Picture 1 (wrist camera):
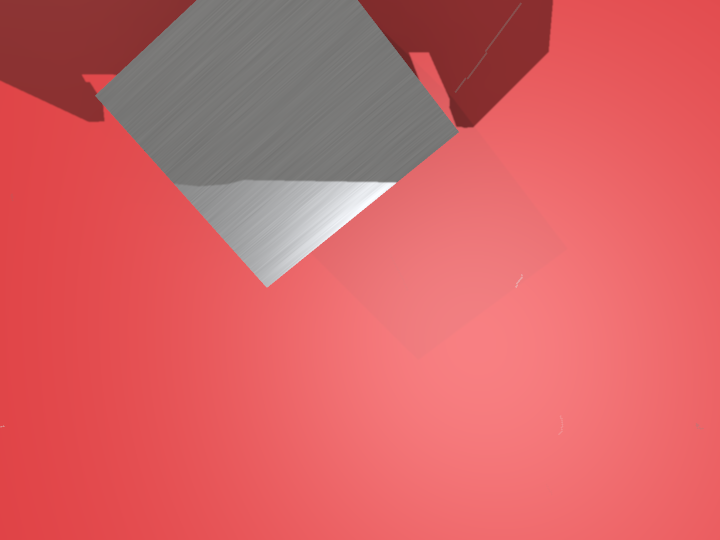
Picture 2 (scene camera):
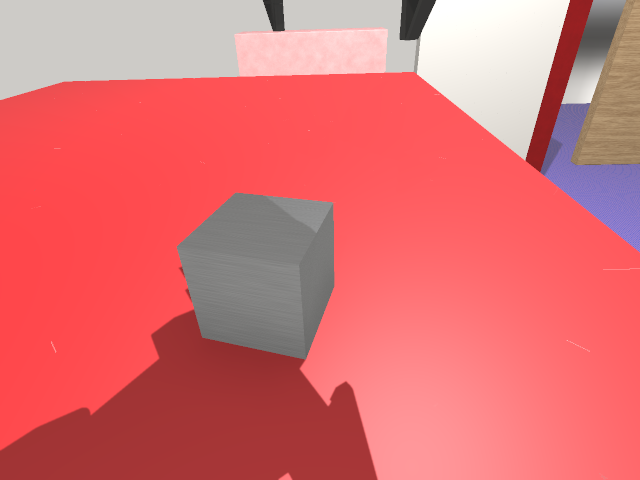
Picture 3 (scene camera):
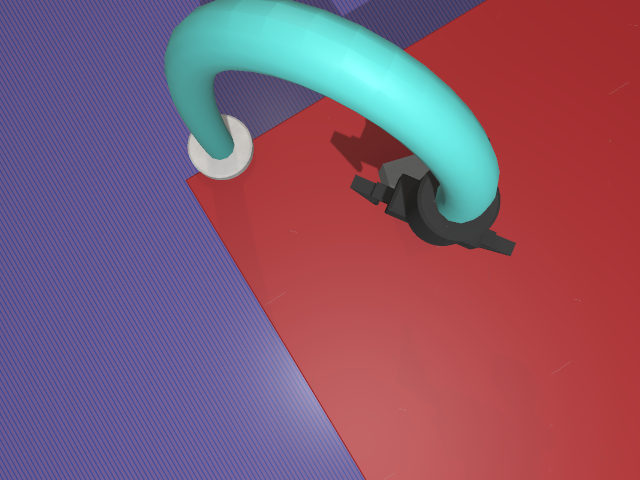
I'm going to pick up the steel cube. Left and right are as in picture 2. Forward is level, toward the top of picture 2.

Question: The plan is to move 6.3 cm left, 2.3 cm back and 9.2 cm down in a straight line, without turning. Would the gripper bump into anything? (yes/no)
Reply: yes
